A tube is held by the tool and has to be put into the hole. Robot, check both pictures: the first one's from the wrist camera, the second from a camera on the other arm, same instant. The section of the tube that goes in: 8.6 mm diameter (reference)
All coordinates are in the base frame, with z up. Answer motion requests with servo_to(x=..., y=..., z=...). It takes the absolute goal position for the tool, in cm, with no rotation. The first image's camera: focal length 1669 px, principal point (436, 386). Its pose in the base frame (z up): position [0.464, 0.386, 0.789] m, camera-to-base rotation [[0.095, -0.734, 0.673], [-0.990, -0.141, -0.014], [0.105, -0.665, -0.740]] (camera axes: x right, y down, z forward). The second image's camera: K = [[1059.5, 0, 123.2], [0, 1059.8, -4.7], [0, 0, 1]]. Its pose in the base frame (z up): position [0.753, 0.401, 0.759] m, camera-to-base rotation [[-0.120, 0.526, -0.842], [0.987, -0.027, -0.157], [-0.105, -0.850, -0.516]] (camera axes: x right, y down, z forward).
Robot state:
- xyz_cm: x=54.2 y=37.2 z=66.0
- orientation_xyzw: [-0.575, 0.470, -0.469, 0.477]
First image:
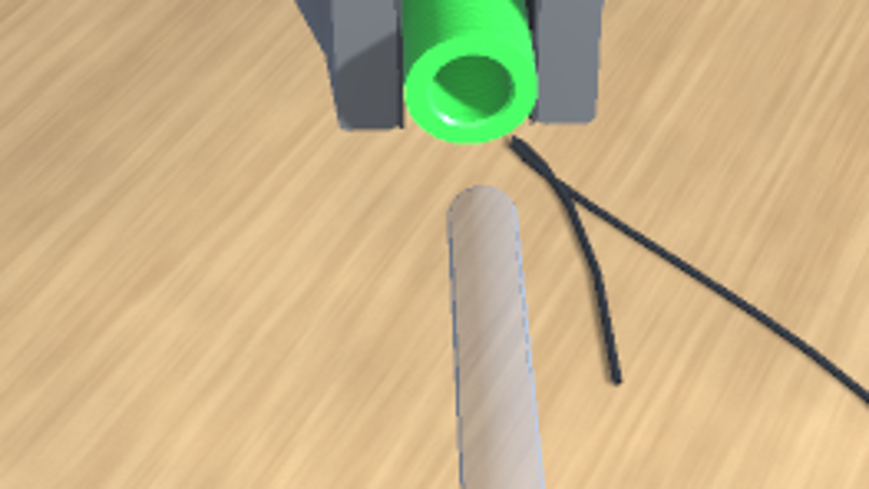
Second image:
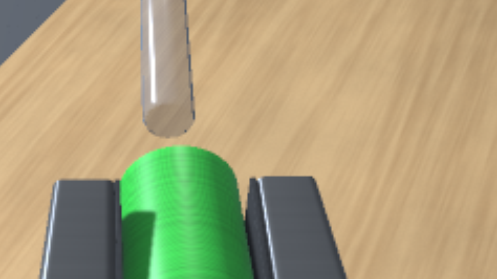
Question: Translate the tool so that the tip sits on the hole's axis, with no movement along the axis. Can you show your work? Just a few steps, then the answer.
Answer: Now at x=54.2 y=37.2 z=66.0
Move by x=0.0 y=0.0 z=0.3
x: 54.2 + 0.0 = 54.2
y: 37.2 + 0.0 = 37.2
z: 66.0 + 0.3 = 66.3
So: servo_to(x=54.2, y=37.2, z=66.3)
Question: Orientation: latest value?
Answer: [-0.575, 0.470, -0.469, 0.477]
